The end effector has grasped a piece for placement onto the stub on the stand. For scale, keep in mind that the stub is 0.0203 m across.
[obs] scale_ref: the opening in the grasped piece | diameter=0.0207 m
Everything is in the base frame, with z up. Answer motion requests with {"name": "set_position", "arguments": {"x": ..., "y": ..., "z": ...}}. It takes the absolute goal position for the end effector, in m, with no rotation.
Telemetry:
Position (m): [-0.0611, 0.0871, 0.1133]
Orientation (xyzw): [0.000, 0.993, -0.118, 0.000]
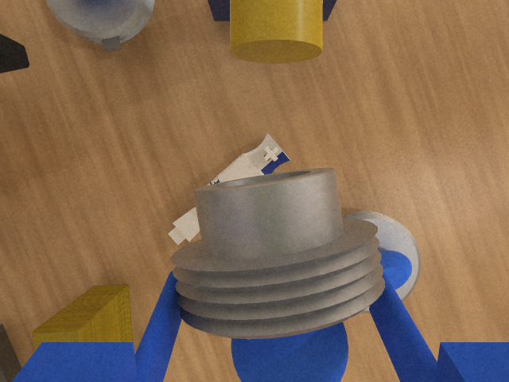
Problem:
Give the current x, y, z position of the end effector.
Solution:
[-0.0611, 0.0871, 0.1133]
